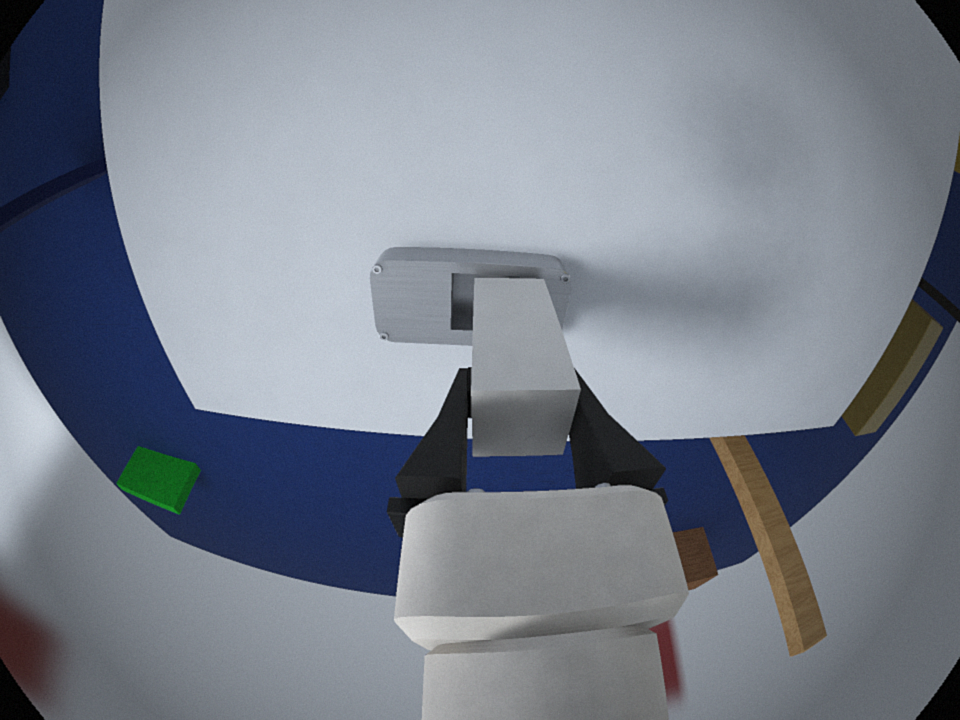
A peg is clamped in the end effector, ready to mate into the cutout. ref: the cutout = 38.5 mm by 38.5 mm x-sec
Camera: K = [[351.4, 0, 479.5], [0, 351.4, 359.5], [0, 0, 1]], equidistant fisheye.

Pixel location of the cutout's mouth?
(483, 304)

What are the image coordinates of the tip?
(508, 308)

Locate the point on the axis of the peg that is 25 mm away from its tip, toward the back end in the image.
(511, 332)

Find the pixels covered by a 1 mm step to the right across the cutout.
1.7

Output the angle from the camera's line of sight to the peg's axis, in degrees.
30

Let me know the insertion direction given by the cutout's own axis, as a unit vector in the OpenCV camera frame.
[0.00, -0.62, 0.78]

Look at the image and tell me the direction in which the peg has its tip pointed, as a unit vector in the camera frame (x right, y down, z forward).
[0.00, -0.62, 0.78]

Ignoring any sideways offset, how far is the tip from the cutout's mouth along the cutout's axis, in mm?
6.4 mm

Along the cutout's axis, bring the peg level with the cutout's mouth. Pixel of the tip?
(507, 302)

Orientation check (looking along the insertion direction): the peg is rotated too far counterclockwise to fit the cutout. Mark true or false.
True

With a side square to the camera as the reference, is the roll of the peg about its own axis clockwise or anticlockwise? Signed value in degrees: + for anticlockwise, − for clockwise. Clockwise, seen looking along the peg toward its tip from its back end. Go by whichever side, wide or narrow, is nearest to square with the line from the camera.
-9
